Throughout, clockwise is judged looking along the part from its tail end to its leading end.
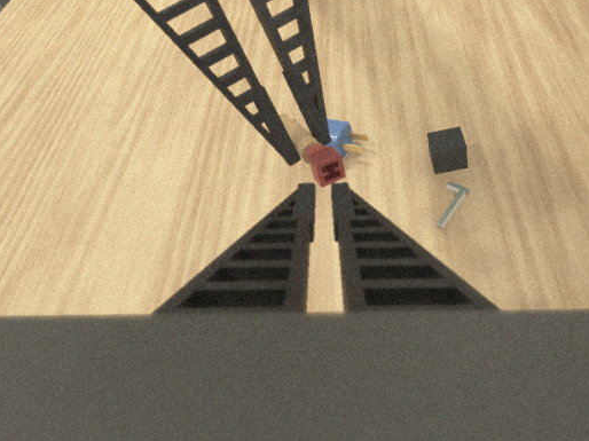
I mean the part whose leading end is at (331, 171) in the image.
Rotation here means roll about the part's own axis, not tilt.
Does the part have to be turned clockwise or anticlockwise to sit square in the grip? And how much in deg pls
9.1 deg clockwise
